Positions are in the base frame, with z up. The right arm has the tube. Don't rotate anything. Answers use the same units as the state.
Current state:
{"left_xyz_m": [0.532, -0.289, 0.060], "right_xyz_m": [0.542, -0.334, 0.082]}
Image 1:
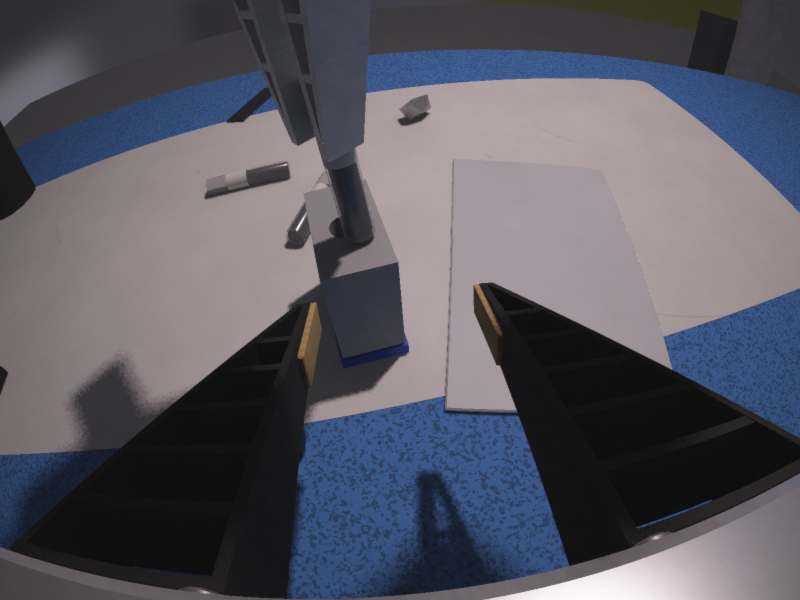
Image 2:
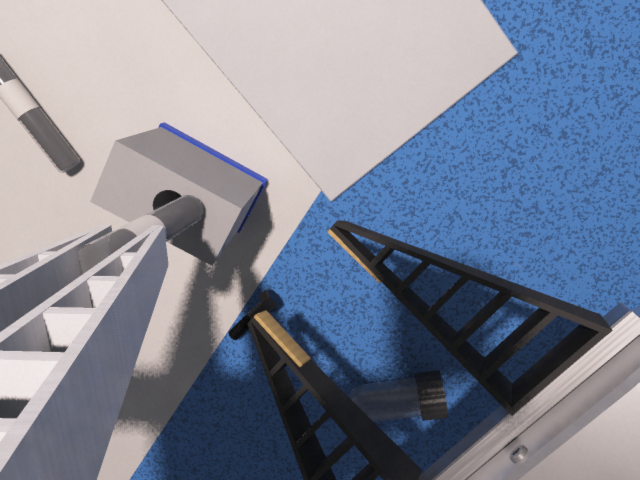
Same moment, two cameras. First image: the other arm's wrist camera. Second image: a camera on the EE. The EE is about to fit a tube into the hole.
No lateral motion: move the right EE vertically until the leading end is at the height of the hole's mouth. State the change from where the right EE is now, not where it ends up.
[0.000, 0.000, -0.001]
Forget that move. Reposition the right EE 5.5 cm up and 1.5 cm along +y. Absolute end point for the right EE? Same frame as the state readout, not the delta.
[0.542, -0.319, 0.137]
